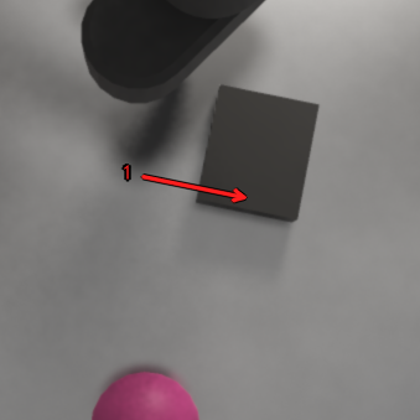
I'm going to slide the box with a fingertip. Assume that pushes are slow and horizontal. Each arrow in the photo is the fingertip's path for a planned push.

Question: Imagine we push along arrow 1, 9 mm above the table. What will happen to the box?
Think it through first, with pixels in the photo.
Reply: The push goes from (143, 176) to (244, 197).
In the photo, it goes mostly right.
The center of mass is at (256, 154).
The push's line passes below the center of mass.
Pushing right, below the center of mass, turns it counterclockwise.
Answer: It slides, and turns counterclockwise by about 30° (seen from above).
